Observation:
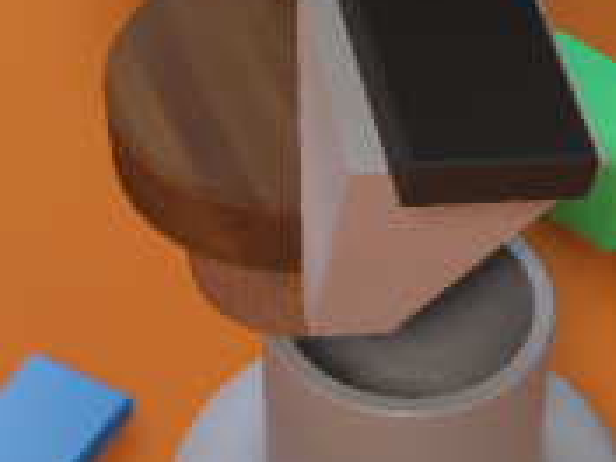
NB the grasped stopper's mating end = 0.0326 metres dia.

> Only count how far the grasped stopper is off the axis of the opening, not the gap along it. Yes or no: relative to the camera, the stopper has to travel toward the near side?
Yes
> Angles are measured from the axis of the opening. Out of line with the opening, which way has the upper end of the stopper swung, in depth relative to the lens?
Toward the lens
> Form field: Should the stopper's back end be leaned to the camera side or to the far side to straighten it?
The back end should be leaned 3° to the far side.
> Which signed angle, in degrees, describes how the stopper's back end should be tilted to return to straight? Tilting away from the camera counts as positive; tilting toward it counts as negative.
+3°
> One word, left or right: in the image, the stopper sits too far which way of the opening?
left
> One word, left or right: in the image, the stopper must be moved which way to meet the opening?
right
